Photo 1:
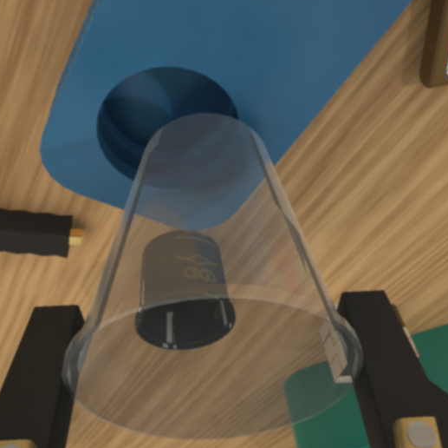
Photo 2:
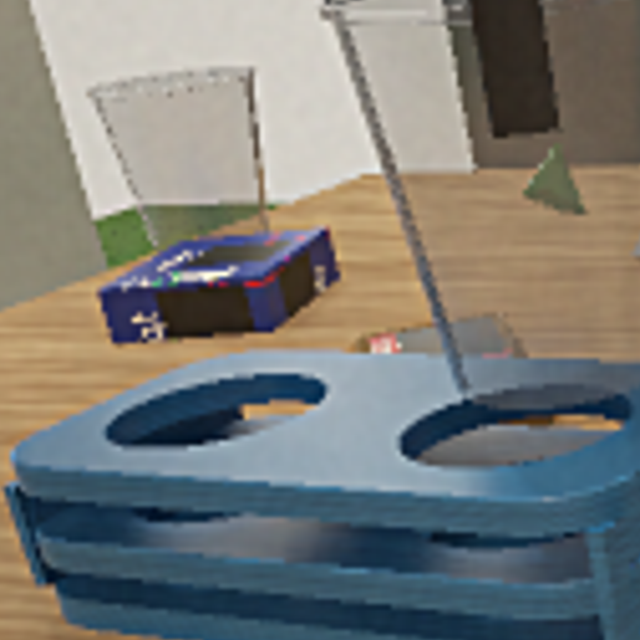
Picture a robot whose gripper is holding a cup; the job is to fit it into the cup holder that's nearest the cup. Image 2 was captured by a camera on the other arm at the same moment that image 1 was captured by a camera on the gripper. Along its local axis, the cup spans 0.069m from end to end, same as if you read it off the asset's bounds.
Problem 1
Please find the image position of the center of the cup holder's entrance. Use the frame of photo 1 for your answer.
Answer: (169, 133)

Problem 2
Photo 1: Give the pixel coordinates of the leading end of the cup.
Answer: (205, 167)

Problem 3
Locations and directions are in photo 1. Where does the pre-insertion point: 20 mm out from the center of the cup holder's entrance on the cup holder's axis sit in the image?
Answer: (171, 175)

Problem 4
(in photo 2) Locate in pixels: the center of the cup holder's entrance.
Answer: (516, 423)

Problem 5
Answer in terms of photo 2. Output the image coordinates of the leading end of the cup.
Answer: (560, 369)

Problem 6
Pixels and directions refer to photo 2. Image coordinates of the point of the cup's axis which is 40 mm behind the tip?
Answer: (524, 153)

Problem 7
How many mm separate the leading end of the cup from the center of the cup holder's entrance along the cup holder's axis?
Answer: 6 mm

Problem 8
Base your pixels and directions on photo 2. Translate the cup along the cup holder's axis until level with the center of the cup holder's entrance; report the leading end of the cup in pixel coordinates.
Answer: (565, 398)

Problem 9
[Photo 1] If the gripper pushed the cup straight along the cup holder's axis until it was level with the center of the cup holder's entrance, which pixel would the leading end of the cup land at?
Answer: (204, 156)

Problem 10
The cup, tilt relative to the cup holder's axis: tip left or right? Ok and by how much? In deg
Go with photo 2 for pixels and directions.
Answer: 0°

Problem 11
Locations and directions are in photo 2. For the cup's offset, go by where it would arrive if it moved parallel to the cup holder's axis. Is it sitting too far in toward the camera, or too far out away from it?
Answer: Too far out away from it

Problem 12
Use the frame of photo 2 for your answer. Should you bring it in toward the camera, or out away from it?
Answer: In toward the camera

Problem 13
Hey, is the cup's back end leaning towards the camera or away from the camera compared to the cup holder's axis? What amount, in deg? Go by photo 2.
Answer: towards, 4°

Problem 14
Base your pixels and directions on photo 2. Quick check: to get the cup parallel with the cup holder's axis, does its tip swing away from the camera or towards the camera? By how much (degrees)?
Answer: towards, 4°
